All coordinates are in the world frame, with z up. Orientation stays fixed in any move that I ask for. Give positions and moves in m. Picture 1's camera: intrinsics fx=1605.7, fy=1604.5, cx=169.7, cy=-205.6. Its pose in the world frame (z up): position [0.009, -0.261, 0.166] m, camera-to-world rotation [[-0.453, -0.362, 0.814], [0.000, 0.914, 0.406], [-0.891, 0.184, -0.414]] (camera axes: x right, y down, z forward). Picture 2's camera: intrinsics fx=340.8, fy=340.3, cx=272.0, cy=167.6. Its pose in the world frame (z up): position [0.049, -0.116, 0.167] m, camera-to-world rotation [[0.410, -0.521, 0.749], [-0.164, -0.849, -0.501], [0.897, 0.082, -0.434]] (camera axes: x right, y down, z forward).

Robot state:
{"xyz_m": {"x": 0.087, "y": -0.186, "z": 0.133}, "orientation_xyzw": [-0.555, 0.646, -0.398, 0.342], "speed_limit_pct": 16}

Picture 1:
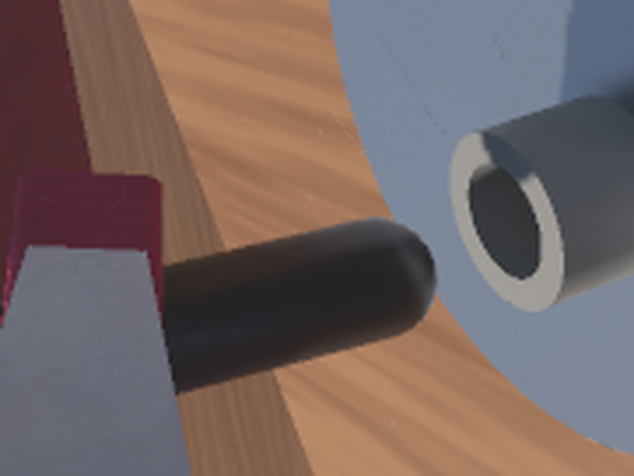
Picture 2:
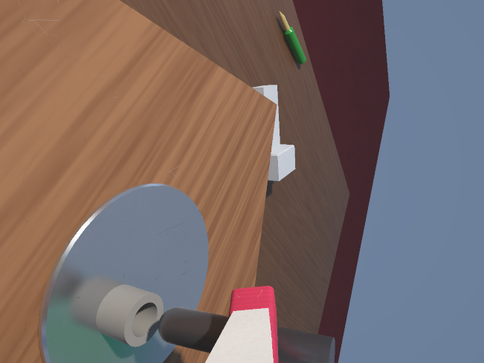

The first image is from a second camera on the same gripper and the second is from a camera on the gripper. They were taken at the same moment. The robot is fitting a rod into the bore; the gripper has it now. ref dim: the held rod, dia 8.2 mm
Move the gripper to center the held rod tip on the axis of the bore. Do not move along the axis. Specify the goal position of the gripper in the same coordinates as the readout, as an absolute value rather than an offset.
{"x": 0.087, "y": -0.188, "z": 0.133}
